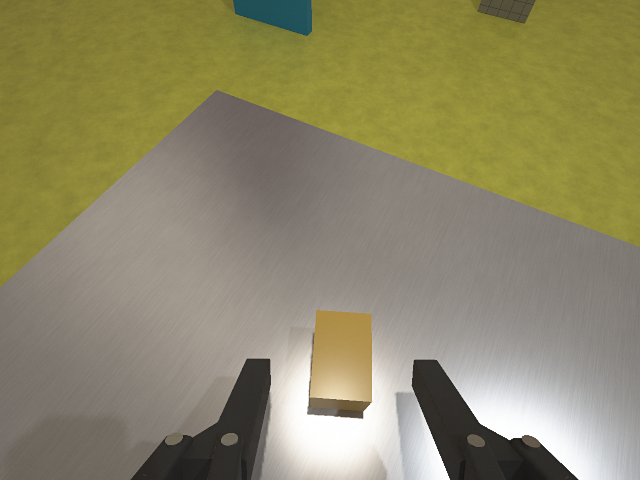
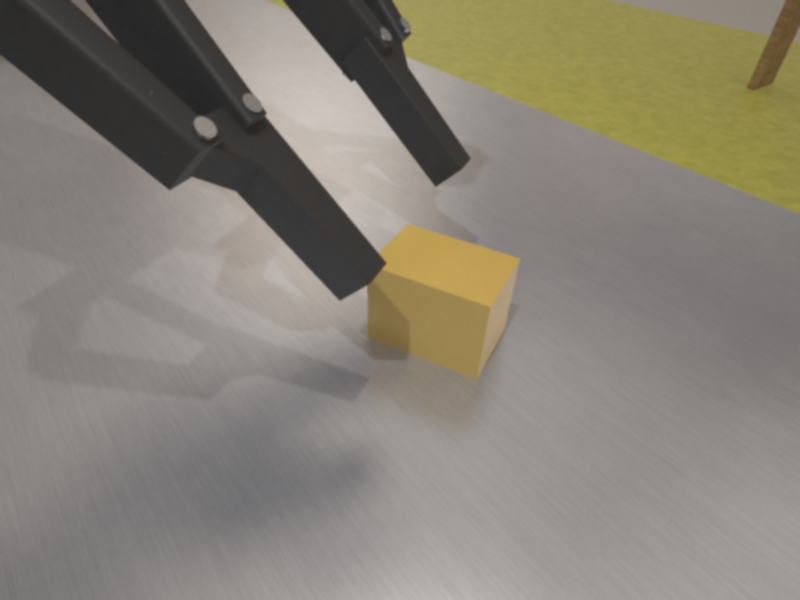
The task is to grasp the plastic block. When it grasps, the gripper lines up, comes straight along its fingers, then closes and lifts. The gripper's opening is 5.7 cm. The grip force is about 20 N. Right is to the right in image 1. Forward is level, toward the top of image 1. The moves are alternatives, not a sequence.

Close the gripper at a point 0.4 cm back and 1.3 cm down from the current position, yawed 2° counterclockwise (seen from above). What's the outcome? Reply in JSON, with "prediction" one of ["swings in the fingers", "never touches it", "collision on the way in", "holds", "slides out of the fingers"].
{"prediction": "holds"}

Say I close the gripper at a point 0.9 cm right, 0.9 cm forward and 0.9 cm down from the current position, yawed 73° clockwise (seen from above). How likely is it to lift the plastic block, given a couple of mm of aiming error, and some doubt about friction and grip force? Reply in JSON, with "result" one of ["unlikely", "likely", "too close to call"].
{"result": "too close to call"}

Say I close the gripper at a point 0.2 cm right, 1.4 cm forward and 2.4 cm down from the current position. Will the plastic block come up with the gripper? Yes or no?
Yes

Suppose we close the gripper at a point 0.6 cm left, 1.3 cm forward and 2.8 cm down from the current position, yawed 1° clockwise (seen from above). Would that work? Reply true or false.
true

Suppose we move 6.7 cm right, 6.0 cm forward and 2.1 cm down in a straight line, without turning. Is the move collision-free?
No.

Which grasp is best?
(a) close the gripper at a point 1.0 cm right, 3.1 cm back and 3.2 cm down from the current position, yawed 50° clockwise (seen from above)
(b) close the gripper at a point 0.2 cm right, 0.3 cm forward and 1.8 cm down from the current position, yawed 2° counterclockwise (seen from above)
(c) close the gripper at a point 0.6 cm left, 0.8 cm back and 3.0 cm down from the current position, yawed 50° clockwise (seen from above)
(b)

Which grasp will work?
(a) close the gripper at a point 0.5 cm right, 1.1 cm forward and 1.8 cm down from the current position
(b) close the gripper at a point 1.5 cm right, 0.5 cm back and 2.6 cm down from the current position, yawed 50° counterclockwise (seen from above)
(a)

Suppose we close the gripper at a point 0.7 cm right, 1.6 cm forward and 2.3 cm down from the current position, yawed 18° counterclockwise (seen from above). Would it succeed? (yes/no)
yes
